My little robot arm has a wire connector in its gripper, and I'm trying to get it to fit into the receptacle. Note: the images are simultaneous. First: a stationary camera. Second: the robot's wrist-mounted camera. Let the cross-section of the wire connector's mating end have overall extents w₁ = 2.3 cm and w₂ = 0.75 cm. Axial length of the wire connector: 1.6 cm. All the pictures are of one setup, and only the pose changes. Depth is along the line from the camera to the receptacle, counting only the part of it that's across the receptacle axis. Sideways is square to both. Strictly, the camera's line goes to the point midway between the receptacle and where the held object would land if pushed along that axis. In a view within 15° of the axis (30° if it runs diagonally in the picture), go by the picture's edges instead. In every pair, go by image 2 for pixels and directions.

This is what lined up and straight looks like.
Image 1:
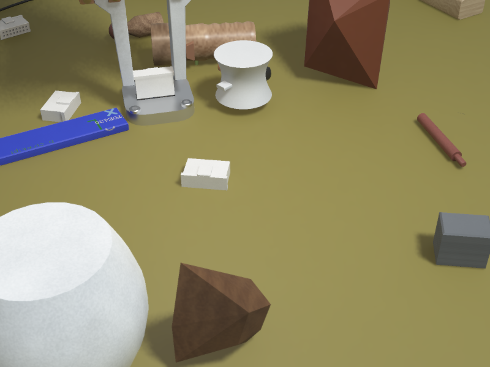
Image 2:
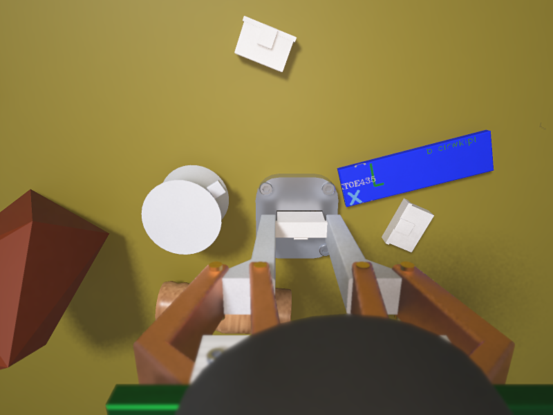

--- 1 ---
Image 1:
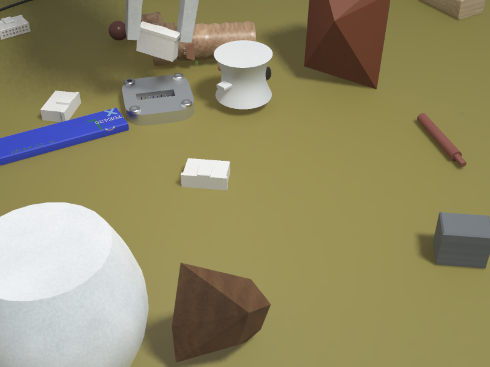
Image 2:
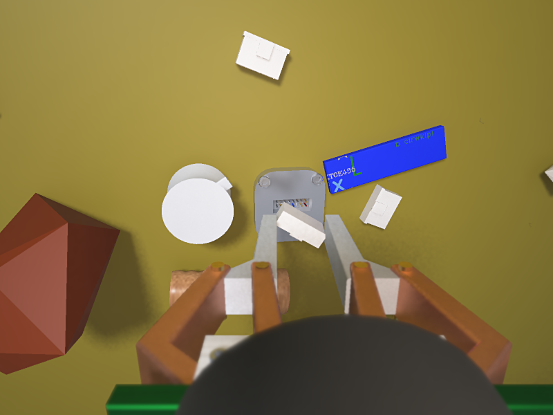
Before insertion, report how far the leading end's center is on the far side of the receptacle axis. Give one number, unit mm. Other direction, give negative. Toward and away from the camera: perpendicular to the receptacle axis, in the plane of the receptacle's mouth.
-5.4
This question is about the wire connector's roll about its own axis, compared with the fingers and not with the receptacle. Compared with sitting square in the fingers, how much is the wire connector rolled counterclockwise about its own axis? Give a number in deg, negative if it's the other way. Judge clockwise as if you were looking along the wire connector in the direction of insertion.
-31
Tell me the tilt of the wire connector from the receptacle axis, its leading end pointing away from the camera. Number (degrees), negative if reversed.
6
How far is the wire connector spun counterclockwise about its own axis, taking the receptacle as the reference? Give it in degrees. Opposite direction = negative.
-31
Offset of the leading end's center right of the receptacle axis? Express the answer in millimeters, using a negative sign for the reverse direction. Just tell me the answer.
-0.2
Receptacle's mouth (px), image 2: (292, 205)
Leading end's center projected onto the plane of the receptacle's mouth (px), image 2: (288, 198)
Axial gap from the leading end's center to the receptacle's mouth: 30.0 mm

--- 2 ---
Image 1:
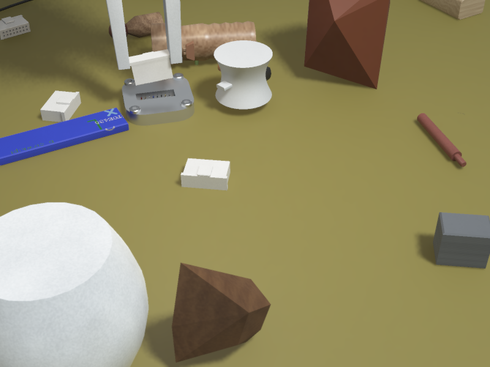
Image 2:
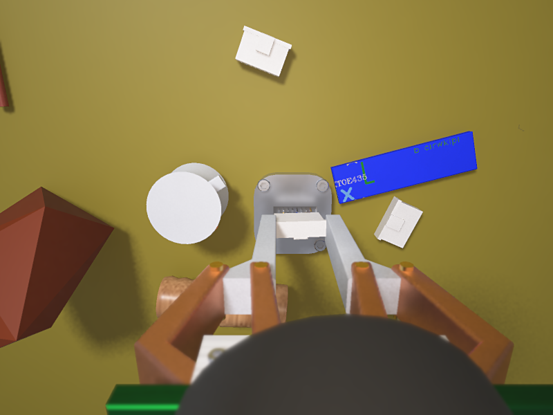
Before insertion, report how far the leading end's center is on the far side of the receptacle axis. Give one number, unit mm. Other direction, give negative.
0.0
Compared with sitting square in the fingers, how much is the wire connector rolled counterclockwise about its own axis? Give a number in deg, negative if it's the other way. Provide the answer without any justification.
0
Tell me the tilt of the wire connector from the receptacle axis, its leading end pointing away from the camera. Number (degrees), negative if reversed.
-1
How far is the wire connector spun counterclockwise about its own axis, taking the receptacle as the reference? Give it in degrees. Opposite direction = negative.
0
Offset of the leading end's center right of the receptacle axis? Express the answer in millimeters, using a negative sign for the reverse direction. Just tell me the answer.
0.0
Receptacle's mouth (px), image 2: (295, 213)
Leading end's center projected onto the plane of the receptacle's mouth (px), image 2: (295, 213)
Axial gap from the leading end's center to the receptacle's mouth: 11.1 mm
